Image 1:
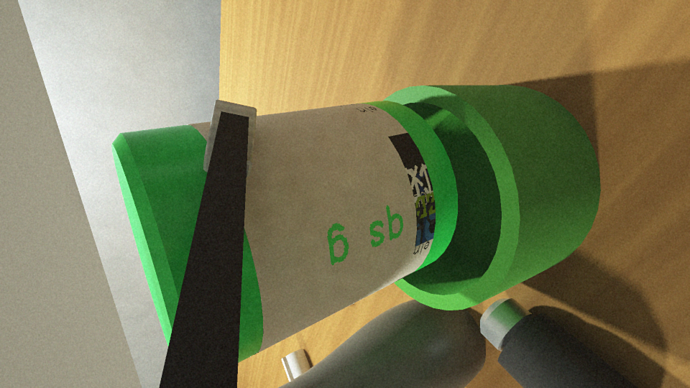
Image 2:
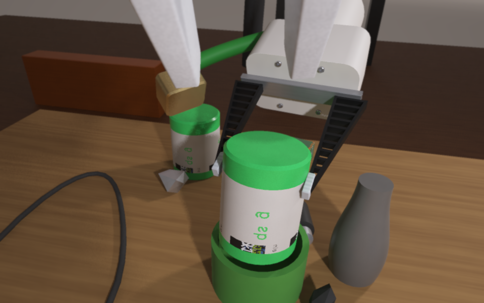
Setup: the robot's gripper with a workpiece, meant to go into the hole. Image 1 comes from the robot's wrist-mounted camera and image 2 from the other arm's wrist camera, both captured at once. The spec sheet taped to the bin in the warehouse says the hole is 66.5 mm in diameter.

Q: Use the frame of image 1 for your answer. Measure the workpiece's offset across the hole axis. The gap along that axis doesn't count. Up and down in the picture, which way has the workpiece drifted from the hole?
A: Up

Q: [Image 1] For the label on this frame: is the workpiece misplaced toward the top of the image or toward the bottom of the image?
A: Top
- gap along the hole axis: 6.0 mm

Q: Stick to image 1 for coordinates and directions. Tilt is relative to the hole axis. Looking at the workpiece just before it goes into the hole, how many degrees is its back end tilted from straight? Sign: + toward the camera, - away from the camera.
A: +2°

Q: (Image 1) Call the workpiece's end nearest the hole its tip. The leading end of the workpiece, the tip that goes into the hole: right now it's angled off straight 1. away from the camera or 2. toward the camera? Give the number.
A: 1
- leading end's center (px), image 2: (257, 238)
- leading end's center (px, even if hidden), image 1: (391, 186)
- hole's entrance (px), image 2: (260, 237)
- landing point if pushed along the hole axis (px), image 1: (404, 183)
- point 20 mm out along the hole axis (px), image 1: (368, 211)
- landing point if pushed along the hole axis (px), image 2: (256, 244)
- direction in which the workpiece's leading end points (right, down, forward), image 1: [0.80, -0.24, 0.55]
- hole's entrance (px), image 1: (414, 200)

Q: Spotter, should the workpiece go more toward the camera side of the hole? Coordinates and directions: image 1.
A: Yes

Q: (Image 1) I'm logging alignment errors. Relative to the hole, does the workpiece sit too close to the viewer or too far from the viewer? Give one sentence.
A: It sits too far from the viewer.
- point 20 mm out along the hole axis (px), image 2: (261, 218)
